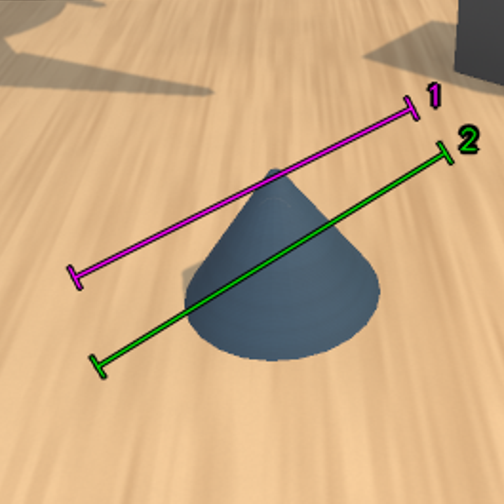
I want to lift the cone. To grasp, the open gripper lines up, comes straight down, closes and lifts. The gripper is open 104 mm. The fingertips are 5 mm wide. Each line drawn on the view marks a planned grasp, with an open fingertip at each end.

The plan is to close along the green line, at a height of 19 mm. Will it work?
No.
